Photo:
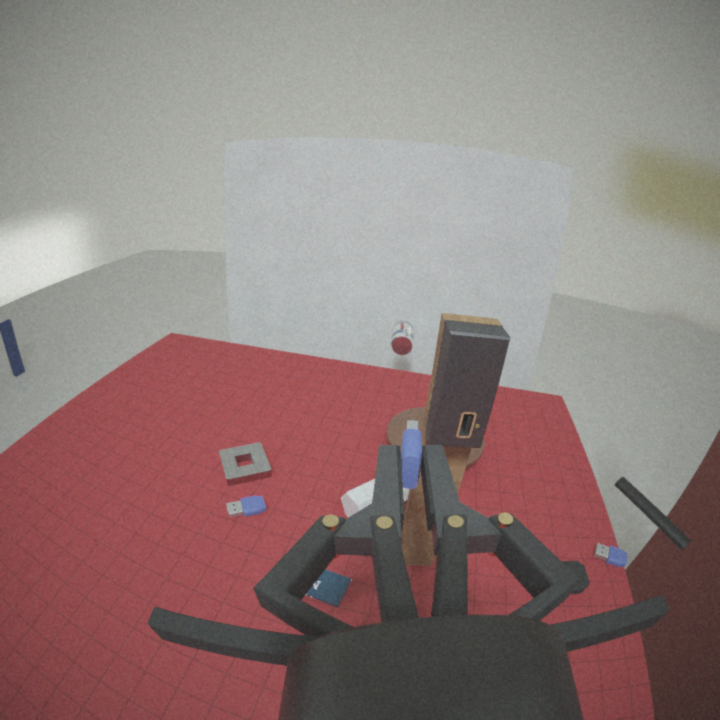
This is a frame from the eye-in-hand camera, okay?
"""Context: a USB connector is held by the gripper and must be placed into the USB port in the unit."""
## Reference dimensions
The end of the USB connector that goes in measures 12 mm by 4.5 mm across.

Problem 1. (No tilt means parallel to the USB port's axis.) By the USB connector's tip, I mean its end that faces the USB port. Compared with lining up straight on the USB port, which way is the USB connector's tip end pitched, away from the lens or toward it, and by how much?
Away from the lens, 10.7°
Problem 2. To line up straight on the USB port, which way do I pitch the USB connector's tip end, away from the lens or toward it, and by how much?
Toward the lens, 10.7°
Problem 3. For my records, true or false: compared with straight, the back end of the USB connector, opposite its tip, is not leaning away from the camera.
True
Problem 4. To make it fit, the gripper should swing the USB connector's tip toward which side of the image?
Left
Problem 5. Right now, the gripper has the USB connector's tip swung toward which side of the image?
Right
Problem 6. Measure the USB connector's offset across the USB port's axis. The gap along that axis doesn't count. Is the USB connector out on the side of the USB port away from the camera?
No
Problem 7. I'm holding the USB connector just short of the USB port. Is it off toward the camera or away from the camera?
It's off toward the camera.
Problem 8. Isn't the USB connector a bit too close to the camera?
Yes
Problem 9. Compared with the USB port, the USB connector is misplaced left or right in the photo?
Left
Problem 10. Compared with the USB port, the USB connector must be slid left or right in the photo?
Right
